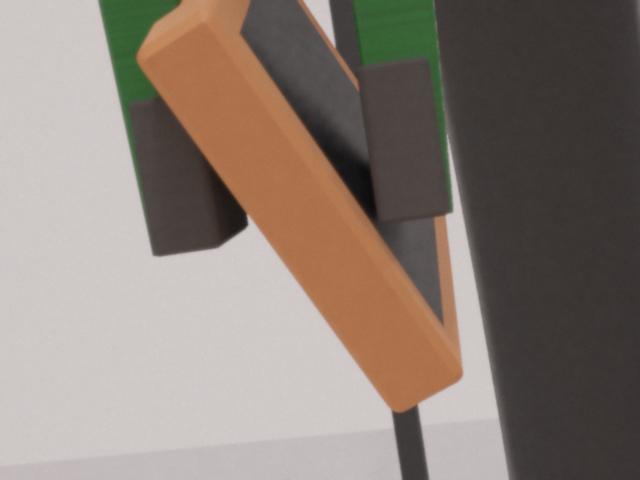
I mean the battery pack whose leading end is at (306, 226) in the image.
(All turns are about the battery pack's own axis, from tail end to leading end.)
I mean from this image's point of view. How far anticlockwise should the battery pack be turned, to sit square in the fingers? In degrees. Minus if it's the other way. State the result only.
-24
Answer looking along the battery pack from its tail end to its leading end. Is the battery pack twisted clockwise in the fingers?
Yes
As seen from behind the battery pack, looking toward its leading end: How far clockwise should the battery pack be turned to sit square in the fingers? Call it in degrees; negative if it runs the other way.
-24
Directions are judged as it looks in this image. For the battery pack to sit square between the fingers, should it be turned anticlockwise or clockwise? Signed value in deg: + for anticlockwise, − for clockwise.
-24
